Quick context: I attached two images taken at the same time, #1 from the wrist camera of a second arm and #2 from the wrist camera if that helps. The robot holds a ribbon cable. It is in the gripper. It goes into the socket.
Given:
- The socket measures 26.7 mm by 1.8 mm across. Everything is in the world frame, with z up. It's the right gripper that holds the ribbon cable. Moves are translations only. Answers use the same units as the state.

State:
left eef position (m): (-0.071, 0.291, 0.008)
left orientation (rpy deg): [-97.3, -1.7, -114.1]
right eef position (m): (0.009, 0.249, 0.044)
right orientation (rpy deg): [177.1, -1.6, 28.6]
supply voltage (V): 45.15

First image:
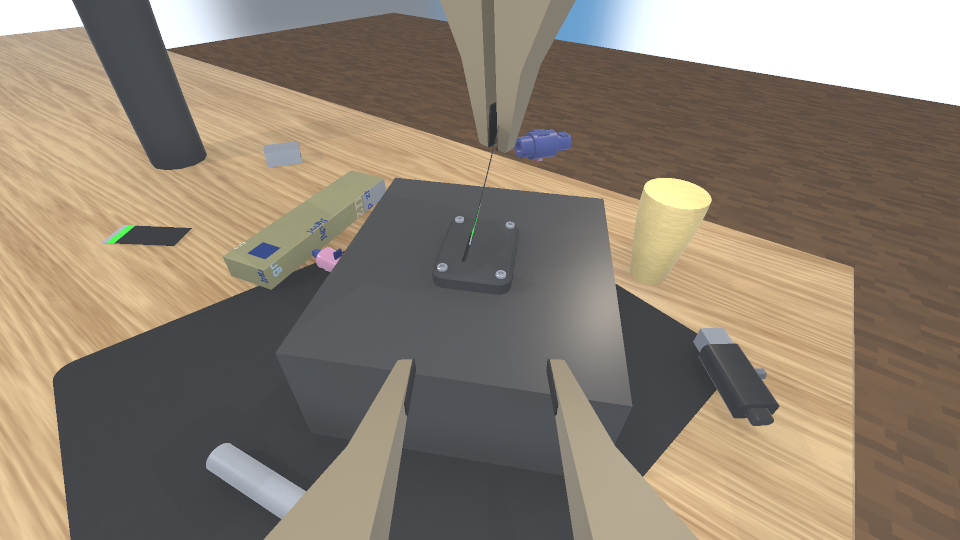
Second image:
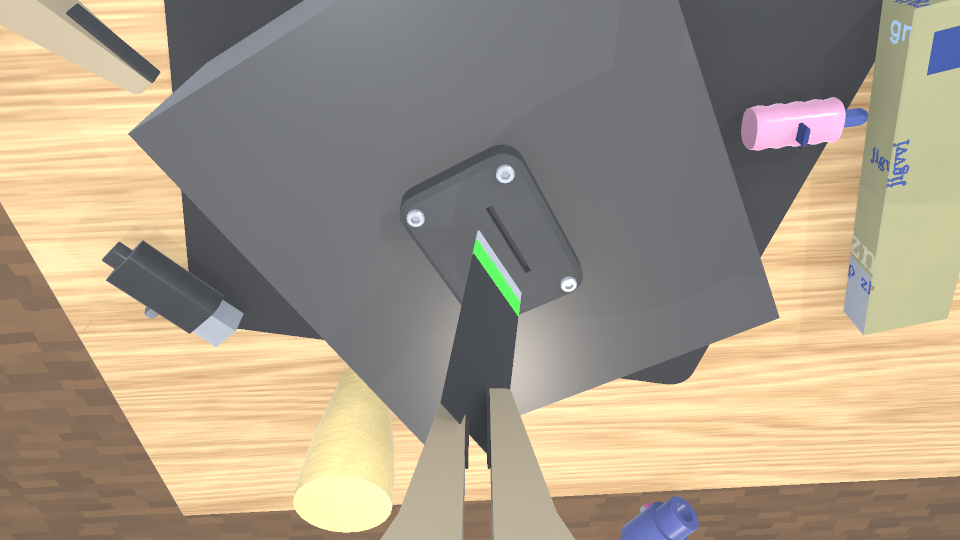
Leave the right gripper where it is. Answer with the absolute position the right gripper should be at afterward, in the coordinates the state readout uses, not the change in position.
(0.009, 0.249, 0.044)

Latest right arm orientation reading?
[177.1, -1.6, 28.6]

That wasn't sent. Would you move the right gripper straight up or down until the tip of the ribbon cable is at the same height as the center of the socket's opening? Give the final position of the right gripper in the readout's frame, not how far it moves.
(0.009, 0.249, 0.033)
